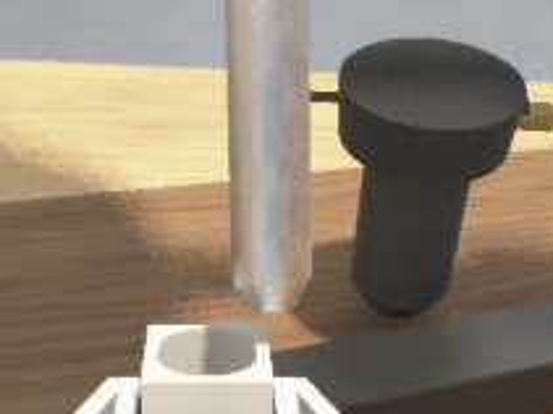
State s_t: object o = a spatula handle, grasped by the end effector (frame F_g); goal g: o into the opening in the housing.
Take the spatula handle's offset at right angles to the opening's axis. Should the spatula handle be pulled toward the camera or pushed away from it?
pulled
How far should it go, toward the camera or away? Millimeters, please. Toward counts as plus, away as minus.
+5 mm
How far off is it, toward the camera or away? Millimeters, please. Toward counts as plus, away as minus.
-5 mm
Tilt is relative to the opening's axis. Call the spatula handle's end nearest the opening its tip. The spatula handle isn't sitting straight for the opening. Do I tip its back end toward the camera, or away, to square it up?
Toward
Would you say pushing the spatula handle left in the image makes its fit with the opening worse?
No
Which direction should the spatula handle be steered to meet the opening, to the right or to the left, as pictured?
It should be steered to the left.
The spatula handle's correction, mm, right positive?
-8 mm
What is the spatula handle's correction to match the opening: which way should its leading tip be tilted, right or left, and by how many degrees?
Left, 2 degrees
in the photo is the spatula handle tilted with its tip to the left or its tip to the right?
right
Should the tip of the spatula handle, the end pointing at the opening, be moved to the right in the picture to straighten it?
No
